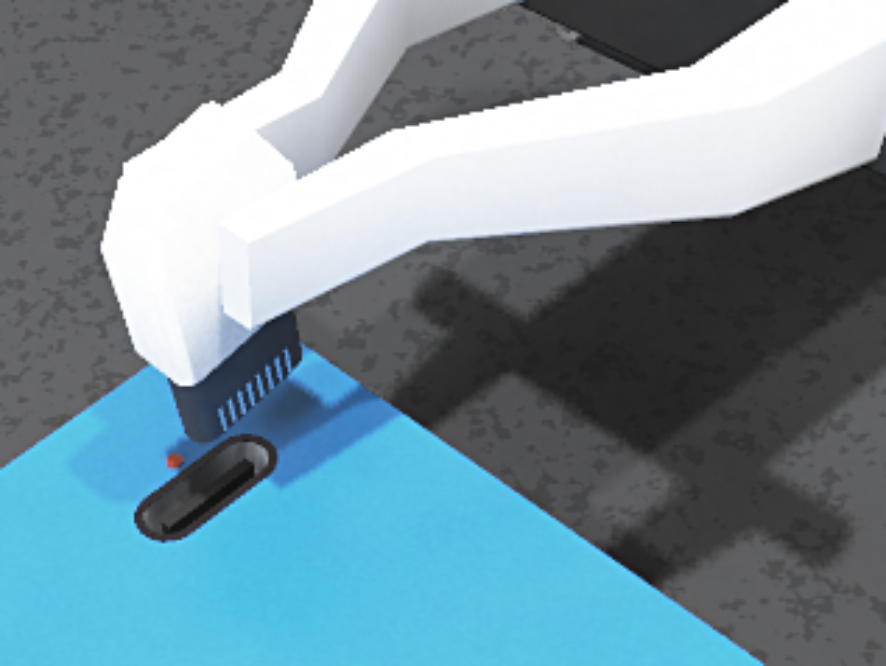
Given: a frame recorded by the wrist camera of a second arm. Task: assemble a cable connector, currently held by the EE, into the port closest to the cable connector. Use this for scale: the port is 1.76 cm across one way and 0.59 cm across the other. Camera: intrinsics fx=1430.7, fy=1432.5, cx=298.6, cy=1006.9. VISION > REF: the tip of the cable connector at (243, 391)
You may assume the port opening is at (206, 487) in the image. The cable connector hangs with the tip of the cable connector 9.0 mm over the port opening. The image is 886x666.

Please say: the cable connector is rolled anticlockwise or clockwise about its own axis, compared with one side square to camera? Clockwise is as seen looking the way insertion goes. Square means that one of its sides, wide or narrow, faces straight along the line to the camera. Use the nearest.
anticlockwise
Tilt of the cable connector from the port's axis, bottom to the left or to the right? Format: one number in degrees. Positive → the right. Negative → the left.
+5
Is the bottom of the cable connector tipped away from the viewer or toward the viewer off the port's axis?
away
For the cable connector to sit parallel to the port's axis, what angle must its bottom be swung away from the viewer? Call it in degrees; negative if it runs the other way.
-7
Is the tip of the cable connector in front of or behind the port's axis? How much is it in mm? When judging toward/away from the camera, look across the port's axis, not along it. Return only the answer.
4.2 mm behind
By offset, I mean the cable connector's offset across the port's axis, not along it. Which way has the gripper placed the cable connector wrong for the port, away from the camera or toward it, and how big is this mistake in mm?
Away from the camera, 4.2 mm.
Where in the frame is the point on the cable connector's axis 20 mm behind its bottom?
(208, 251)
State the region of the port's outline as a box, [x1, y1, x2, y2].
[144, 441, 268, 534]
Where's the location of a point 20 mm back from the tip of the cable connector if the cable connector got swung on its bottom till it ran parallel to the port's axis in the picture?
(222, 229)
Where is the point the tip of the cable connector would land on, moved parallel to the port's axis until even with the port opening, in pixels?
(251, 453)
